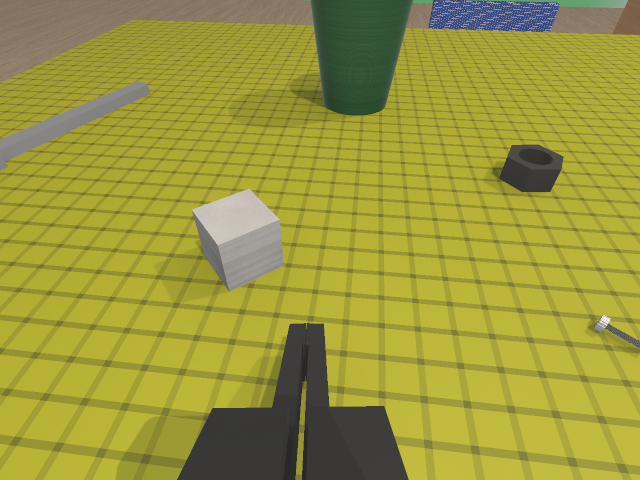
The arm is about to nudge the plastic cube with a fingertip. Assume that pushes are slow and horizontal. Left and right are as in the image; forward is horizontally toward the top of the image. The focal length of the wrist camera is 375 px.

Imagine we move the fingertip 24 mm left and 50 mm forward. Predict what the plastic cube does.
It slides, and turns counterclockwise by about 10° (seen from above).
